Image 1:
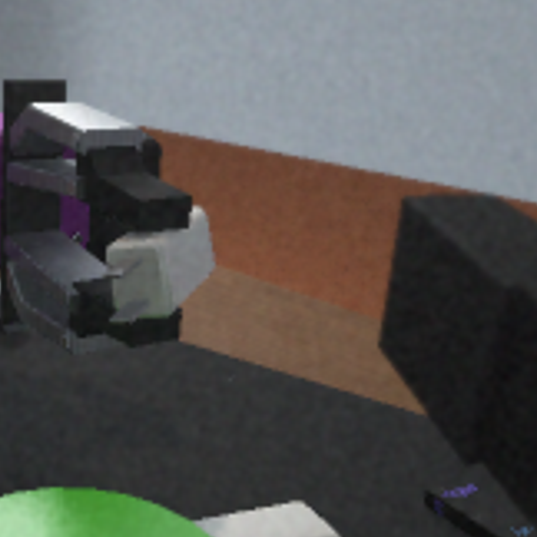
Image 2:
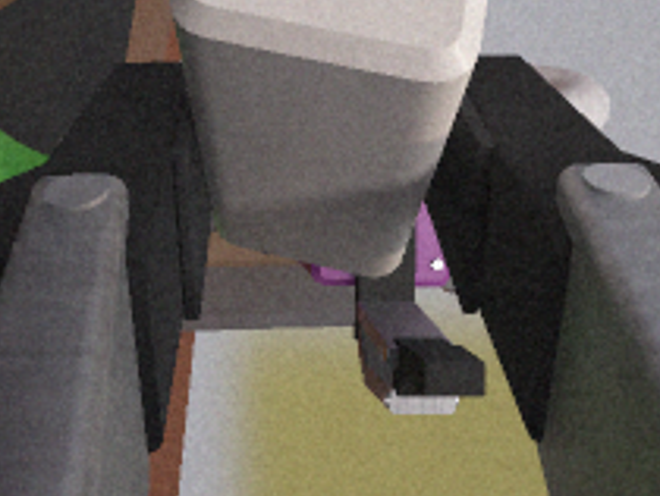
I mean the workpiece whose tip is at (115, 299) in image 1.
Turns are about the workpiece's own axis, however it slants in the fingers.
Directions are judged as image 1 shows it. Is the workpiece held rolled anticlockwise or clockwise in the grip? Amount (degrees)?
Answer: 15° anticlockwise

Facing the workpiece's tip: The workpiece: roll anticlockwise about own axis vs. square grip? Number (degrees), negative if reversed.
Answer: 15

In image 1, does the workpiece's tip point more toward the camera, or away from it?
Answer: toward
